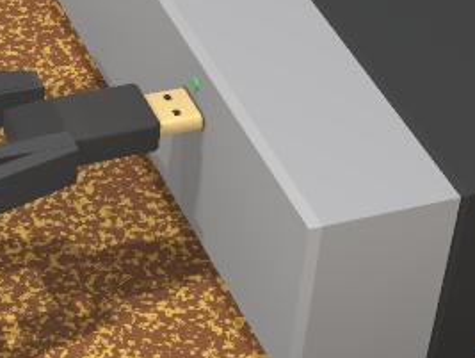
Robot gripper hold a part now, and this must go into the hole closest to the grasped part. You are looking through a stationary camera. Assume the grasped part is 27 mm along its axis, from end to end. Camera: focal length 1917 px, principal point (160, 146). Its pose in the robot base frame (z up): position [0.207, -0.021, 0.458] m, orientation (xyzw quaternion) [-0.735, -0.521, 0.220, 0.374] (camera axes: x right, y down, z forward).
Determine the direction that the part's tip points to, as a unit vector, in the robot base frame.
[0.00, 1.00, 0.00]
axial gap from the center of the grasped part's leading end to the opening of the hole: 0.2 mm
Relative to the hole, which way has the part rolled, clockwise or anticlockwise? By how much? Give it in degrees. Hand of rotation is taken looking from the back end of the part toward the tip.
0.0 deg
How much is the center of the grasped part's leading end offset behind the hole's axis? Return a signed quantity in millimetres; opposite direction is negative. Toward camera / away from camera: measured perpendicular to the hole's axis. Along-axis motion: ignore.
-0.3
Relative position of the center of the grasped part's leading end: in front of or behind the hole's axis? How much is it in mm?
in front, 0.3 mm
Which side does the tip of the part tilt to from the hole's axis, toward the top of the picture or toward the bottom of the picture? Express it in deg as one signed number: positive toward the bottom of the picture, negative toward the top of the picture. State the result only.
0.0
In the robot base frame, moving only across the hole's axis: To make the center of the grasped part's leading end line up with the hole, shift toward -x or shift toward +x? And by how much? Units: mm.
-x, 0.2 mm
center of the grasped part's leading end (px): (192, 107)
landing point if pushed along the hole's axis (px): (193, 107)
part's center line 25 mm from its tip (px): (27, 138)
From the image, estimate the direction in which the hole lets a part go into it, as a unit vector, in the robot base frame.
[0.00, 1.00, 0.00]
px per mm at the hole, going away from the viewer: 2.4
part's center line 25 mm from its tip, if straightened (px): (27, 138)
